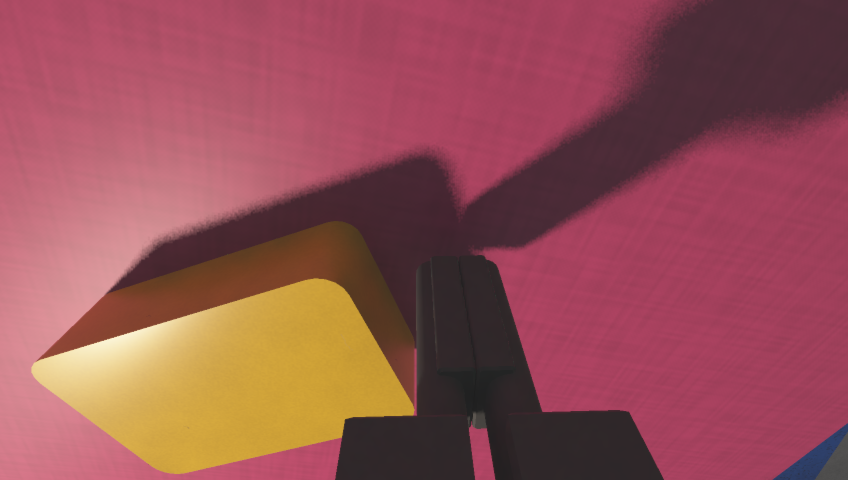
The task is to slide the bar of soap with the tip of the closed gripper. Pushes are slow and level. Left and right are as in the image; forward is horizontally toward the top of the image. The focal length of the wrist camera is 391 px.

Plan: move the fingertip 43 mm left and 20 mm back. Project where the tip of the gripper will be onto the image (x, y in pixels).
[312, 338]

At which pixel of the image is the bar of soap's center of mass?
[250, 357]

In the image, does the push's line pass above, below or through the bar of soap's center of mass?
Through it

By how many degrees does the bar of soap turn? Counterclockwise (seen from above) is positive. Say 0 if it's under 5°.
0
